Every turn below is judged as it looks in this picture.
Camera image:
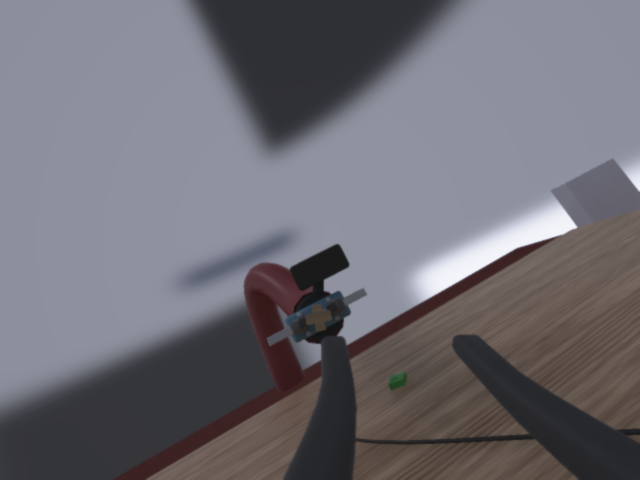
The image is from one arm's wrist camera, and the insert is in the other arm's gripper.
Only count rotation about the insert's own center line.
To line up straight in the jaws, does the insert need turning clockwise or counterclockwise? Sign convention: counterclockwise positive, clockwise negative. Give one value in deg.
+16
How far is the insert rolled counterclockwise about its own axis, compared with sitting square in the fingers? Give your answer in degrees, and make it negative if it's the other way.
-16
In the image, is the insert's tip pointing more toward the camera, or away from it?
toward
